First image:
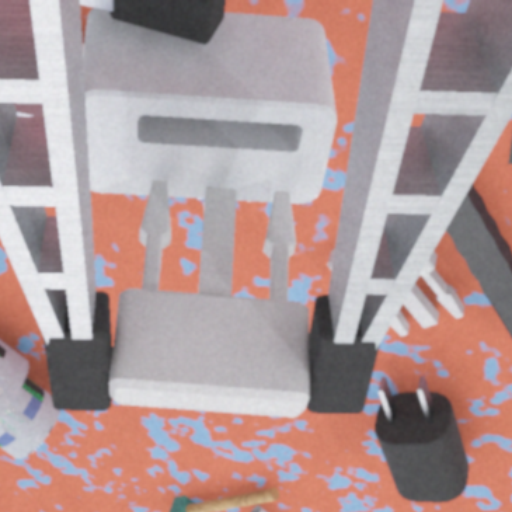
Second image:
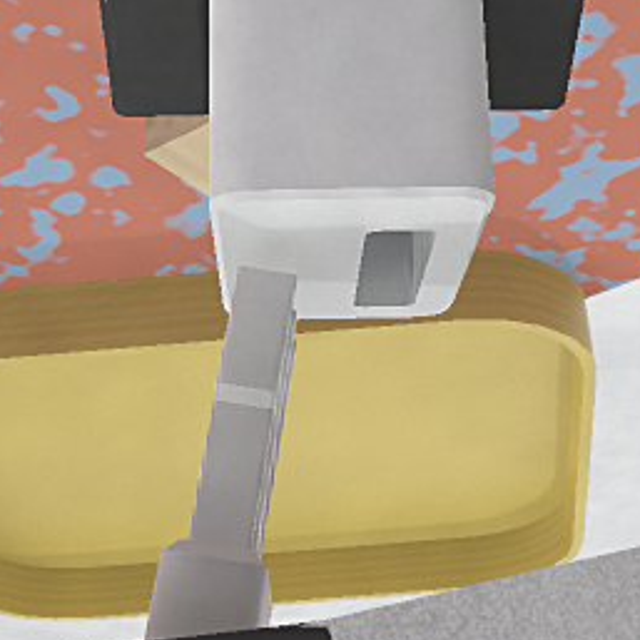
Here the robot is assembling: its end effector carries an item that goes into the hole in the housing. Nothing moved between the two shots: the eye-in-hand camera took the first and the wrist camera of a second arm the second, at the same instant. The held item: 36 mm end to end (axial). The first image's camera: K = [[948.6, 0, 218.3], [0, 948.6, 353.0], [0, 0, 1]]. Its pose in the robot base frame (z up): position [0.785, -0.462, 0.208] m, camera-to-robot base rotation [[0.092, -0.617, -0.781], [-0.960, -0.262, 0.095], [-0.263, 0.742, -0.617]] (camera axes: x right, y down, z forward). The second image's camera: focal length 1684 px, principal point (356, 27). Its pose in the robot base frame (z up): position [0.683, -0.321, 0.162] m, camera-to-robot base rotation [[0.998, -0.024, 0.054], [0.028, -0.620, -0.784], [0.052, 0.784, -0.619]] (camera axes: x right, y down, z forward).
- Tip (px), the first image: (220, 194)
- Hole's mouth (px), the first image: (219, 133)
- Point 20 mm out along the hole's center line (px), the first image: (221, 227)
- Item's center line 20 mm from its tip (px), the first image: (214, 302)
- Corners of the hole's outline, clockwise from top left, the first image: (137, 114), (303, 125), (298, 152), (137, 142)
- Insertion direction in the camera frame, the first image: [-0.01, -0.79, 0.61]
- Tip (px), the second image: (269, 309)
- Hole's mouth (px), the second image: (392, 271)
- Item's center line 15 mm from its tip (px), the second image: (236, 498)
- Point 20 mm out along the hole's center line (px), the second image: (402, 529)
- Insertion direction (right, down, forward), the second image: [-0.03, -0.93, 0.38]
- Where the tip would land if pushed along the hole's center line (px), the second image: (269, 277)
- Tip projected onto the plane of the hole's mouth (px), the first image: (220, 183)
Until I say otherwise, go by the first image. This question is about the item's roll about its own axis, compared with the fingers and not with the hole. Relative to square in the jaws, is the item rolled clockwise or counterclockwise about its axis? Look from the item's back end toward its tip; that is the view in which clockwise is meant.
Clockwise
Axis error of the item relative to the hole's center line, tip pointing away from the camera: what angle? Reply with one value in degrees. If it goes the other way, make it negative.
-10
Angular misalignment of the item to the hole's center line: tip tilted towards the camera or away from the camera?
Towards
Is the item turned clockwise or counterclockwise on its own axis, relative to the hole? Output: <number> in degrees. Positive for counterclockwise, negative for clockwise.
1
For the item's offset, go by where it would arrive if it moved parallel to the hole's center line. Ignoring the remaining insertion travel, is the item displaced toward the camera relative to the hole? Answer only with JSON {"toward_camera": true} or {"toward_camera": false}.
{"toward_camera": false}
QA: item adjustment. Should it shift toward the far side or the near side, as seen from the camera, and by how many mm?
Near side, 10 mm
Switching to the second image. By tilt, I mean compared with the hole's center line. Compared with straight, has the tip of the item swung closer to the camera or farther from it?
farther
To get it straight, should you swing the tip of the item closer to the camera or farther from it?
closer
